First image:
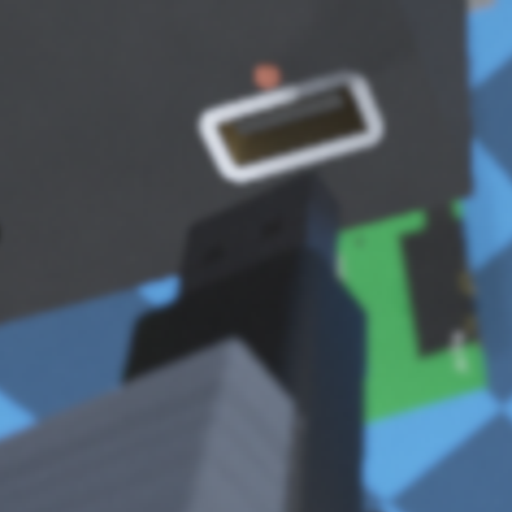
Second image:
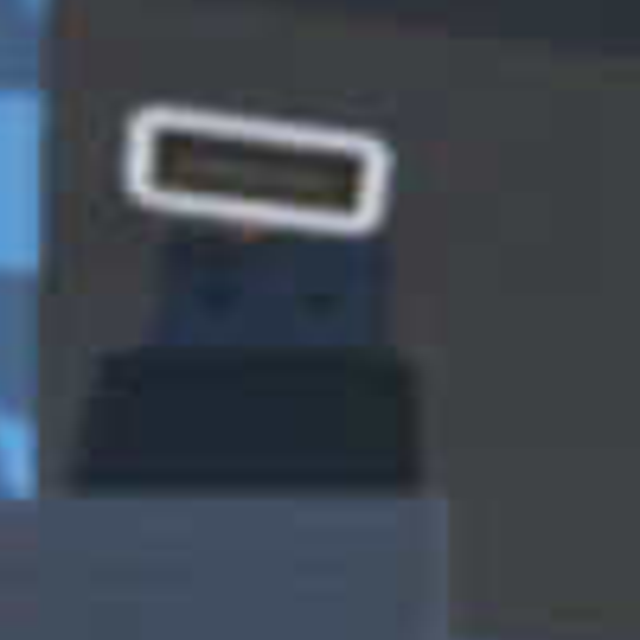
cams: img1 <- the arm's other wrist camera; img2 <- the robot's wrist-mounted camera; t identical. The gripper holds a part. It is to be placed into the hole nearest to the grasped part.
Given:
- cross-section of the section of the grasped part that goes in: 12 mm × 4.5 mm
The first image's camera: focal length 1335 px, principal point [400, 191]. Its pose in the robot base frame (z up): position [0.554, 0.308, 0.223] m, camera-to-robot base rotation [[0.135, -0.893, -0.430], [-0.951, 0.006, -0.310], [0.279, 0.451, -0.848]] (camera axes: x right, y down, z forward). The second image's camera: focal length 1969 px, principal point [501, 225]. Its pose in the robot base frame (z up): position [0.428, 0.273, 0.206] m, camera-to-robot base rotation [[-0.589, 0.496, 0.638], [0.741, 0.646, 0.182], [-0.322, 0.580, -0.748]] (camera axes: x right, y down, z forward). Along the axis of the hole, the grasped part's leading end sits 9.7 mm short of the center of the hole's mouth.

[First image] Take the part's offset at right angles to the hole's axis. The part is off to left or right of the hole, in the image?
Left

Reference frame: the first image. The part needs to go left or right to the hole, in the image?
Right

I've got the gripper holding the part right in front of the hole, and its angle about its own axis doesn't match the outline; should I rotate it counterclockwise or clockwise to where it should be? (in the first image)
Rotate it 10° clockwise.

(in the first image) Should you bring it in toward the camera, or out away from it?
In toward the camera

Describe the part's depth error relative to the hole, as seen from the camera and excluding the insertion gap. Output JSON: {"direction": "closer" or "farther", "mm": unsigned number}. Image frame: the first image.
{"direction": "farther", "mm": 3}

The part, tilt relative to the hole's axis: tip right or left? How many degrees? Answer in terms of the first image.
left, 2°

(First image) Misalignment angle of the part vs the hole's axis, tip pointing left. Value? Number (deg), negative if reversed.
2
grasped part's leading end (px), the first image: [264, 215]
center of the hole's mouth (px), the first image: [291, 127]
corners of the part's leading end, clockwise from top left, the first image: [187, 224], [313, 166], [343, 206], [218, 261]
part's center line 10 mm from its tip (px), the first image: [253, 299]
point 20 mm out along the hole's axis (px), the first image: [266, 271]
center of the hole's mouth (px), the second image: [257, 171]
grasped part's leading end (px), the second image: [281, 264]
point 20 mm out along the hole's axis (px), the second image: [218, 420]
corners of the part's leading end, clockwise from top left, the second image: [166, 231], [389, 231], [392, 296], [175, 296]
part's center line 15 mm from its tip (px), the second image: [253, 457]
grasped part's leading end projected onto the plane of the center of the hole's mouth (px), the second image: [295, 152]
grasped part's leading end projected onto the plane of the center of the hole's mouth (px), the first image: [276, 150]

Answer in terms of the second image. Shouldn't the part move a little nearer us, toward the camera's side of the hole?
No
